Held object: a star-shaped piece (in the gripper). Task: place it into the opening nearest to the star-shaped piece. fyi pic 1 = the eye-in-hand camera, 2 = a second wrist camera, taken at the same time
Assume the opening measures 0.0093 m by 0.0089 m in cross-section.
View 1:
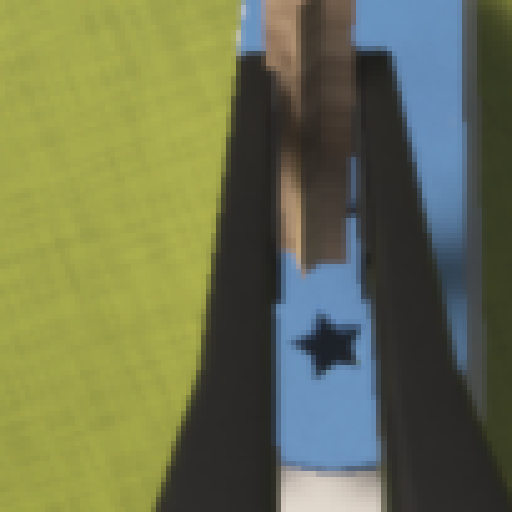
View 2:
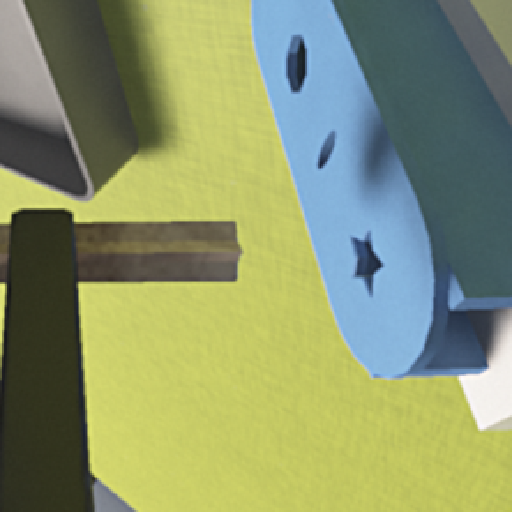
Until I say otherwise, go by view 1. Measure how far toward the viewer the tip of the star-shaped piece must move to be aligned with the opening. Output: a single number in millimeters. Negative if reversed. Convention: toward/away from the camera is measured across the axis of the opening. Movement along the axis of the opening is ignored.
+3
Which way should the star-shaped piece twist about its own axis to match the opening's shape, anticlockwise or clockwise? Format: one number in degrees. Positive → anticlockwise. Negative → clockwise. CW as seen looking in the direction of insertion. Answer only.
-5
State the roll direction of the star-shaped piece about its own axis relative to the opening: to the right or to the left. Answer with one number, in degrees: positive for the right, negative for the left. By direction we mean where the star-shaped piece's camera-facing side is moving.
+5
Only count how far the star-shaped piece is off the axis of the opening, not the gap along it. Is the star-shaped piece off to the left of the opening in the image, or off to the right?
It's off to the left.
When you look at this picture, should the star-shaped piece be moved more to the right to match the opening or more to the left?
right
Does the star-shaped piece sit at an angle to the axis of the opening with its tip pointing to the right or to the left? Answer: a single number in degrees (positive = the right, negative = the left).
-3
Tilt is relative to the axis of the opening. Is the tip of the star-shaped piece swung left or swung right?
It's swung left.
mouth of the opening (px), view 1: (331, 342)
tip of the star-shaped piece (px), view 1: (314, 245)
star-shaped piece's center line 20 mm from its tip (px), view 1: (313, 140)
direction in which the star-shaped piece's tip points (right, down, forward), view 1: [0.02, 0.62, 0.79]
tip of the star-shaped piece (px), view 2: (234, 250)
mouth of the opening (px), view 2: (364, 259)
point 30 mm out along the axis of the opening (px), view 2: (147, 267)
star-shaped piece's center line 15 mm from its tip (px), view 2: (131, 251)
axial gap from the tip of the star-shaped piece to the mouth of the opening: 17 mm
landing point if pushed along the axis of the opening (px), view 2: (354, 246)
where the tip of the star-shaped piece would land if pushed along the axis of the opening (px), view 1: (321, 320)
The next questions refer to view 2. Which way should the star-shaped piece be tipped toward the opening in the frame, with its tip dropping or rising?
rising
